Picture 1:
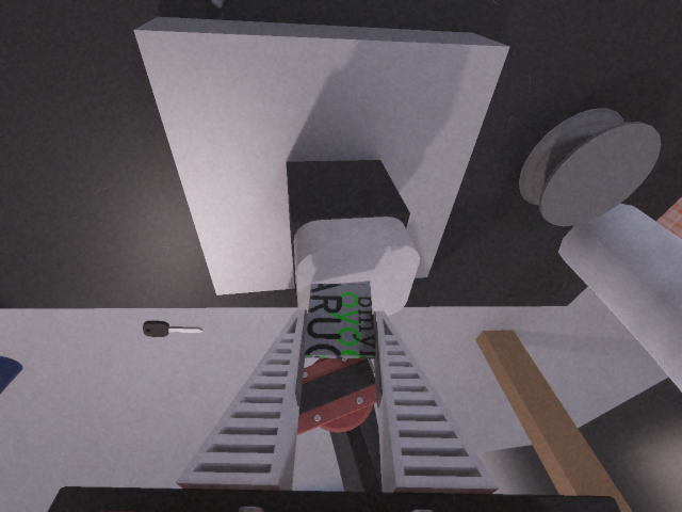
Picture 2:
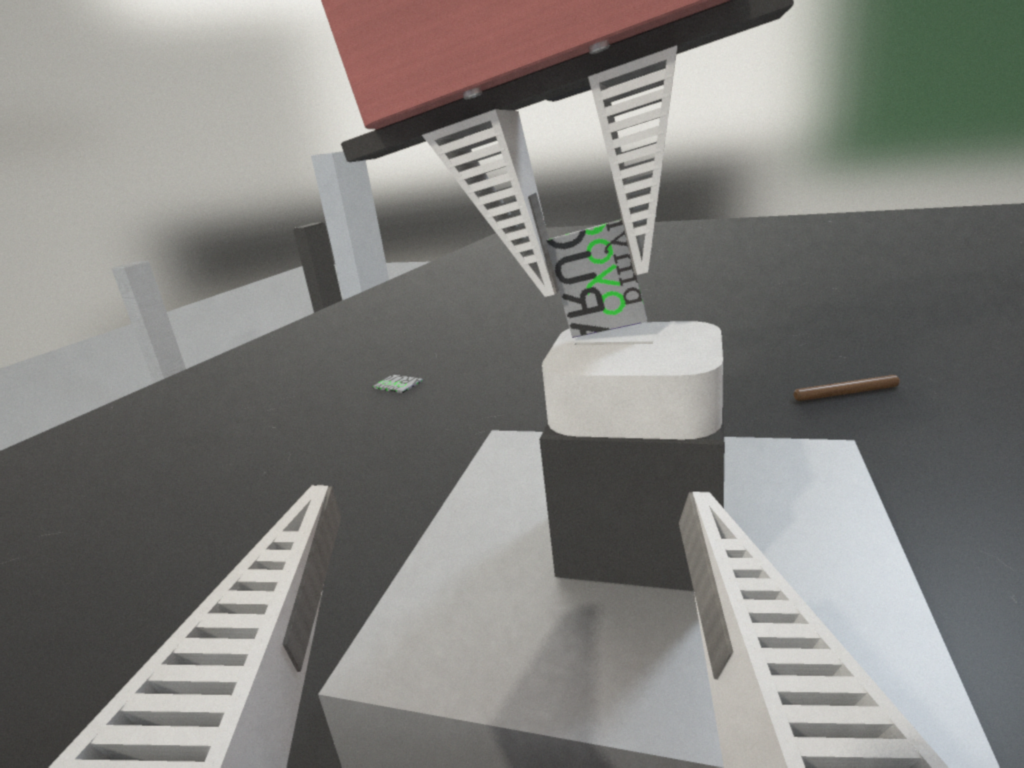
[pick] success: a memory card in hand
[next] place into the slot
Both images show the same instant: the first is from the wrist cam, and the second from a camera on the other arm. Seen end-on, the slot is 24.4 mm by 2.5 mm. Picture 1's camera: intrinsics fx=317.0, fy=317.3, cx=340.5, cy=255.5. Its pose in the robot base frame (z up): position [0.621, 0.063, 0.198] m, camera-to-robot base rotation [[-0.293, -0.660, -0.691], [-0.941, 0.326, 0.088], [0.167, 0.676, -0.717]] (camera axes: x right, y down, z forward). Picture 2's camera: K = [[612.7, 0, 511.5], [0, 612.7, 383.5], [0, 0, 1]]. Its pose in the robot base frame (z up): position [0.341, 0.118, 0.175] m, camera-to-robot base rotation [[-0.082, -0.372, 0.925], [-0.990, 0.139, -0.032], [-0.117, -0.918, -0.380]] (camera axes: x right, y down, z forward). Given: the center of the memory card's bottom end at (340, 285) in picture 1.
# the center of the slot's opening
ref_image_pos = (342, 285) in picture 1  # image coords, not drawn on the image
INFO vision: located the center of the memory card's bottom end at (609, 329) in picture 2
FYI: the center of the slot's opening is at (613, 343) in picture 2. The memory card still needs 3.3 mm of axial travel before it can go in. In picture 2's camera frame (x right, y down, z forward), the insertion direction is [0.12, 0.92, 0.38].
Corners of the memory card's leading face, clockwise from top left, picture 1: (311, 283), (370, 284), (369, 287), (311, 286)
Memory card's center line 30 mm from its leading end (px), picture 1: (339, 351)
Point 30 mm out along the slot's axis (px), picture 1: (356, 347)
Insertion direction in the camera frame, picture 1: [-0.17, -0.68, 0.72]
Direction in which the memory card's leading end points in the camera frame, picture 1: [0.01, -0.67, 0.74]
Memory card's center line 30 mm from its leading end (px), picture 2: (585, 236)
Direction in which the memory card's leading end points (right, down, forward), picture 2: [0.28, 0.91, 0.31]
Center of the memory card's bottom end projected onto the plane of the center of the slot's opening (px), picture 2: (609, 339)
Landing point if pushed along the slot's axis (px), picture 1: (339, 279)
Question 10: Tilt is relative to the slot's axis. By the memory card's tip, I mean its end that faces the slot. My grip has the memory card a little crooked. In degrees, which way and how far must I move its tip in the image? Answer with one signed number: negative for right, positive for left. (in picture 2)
10°
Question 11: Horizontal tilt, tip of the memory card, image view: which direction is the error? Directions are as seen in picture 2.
Right
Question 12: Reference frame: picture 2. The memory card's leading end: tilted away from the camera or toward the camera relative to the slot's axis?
Toward
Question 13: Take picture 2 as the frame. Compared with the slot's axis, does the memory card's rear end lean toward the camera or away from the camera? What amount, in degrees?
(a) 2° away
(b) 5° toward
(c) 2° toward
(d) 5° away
a
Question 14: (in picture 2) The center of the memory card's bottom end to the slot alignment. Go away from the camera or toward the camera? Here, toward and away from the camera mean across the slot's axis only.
Toward
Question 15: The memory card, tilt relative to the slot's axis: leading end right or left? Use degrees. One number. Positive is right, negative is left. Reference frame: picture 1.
10
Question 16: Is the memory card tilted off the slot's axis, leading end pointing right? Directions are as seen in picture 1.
Yes
